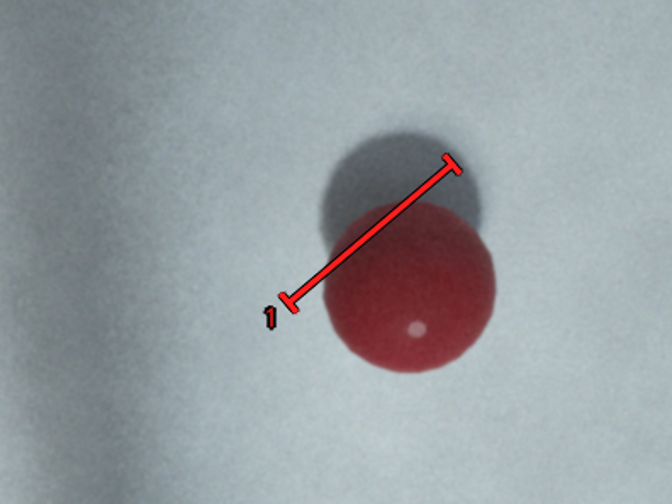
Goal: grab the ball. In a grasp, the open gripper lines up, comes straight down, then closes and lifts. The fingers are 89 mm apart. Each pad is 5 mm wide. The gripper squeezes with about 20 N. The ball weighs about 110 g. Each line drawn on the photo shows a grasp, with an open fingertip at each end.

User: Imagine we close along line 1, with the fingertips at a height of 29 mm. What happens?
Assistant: It slips out as the fingers close.
